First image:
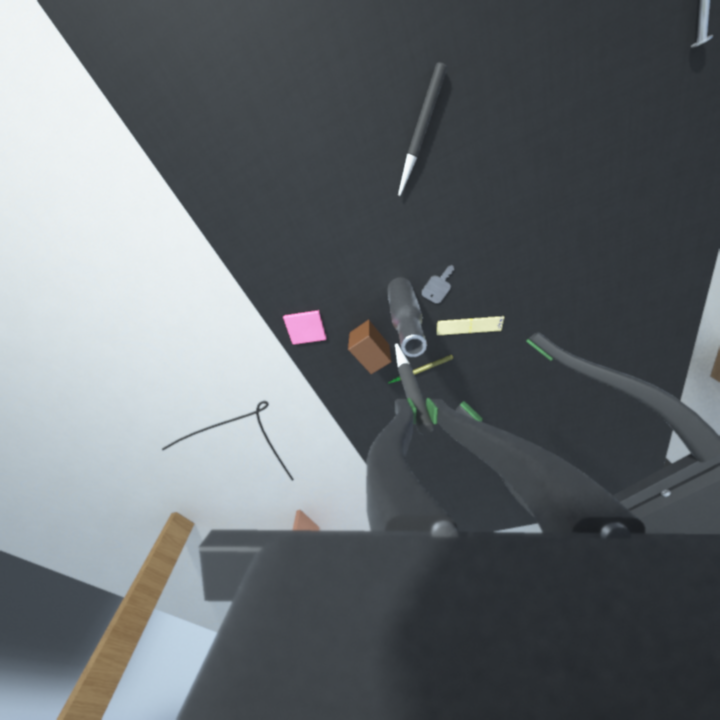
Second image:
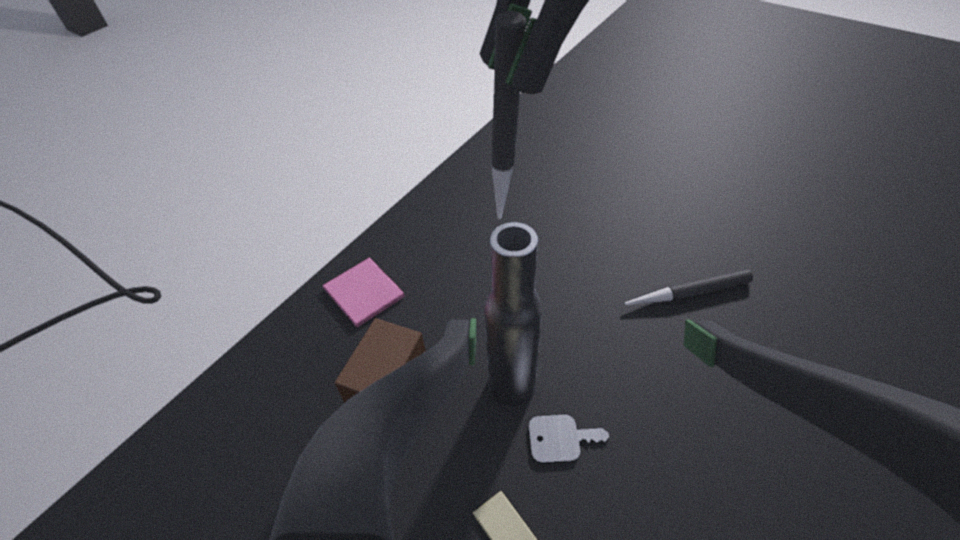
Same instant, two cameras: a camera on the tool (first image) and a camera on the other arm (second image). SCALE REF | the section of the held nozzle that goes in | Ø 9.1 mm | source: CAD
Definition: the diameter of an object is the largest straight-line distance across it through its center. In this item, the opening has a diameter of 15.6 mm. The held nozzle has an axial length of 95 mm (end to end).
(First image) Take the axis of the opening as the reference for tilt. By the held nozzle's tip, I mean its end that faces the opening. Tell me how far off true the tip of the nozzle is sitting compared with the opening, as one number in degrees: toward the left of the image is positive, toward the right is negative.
5.3°
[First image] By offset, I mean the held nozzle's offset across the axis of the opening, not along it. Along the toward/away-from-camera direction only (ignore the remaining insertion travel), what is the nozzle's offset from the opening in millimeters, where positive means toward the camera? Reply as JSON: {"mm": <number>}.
{"mm": 5}
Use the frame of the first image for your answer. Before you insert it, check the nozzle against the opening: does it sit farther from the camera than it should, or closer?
Closer
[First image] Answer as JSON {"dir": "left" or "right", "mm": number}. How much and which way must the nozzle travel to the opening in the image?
{"dir": "right", "mm": 14}
